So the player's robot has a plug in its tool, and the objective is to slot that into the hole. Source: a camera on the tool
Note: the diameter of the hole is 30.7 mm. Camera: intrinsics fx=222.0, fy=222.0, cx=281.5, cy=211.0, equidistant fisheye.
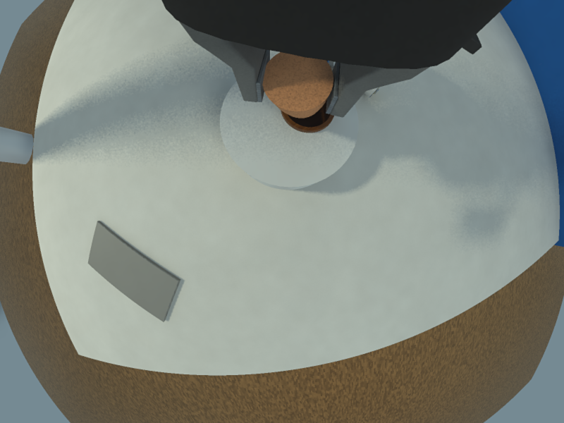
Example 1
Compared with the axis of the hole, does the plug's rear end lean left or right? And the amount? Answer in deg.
5° left
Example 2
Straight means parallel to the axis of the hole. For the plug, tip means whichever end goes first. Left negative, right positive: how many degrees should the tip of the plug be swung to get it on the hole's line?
-5°
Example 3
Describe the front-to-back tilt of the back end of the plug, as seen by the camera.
Leaning toward the camera
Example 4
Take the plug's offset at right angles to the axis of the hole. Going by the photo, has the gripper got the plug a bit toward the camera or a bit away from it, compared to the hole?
A bit toward the camera, 2.0 mm.
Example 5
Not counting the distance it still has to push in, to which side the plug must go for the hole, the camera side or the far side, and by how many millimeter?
To the far side, 2.0 mm.
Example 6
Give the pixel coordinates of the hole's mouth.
(308, 105)
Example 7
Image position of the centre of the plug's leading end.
(300, 97)
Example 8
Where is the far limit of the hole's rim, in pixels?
(313, 86)
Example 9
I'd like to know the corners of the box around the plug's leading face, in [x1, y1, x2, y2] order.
[279, 77, 322, 118]
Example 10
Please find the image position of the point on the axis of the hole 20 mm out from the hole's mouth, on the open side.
(313, 91)
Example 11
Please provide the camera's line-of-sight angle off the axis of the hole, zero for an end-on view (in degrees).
26
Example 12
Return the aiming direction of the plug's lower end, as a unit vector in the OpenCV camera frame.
[0.12, -0.24, 0.96]
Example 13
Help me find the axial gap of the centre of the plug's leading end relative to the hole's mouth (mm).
12.4
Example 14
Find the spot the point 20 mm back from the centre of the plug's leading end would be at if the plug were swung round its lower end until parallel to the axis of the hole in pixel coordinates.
(304, 80)
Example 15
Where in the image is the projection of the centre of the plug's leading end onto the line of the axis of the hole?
(311, 97)
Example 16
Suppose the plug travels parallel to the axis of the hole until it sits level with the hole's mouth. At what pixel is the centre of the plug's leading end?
(298, 105)
